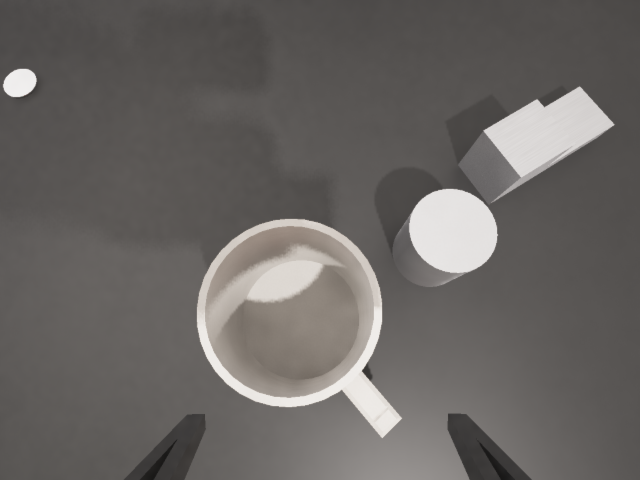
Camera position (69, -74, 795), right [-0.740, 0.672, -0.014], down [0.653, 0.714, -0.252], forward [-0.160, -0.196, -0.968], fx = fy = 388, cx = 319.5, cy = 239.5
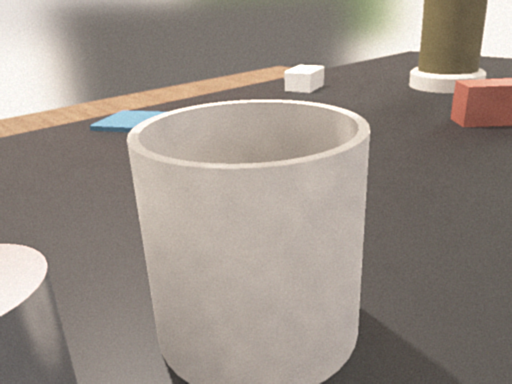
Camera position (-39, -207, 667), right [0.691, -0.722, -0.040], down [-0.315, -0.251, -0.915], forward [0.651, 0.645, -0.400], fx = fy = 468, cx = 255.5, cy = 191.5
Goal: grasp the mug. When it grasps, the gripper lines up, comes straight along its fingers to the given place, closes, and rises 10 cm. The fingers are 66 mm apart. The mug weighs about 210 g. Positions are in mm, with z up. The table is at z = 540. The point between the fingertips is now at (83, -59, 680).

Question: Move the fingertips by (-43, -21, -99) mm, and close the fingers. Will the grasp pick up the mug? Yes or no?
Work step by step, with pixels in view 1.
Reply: Open fingertips: (298, 297) and (419, 297)
Their height above the table: 41 mm
Way in: clear.
The fingers overlap it by 47 mm from their tips.
Width at the pads: 6 mm
Once gripped, the pads press on it about 10° from head-on.
Weight: about 210 g
Center of mass: (304, 322)
The pads can hold that.
Answer: Yes
